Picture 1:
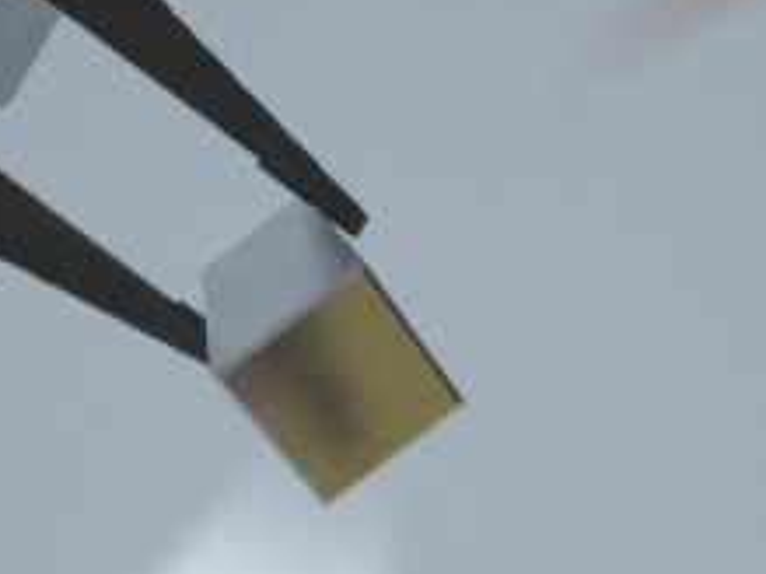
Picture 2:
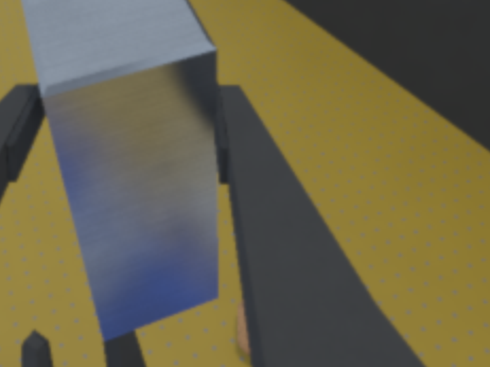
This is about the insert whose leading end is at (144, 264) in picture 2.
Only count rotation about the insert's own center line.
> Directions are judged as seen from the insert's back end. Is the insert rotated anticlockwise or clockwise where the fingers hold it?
Anticlockwise
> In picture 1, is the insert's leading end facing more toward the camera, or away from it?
Toward
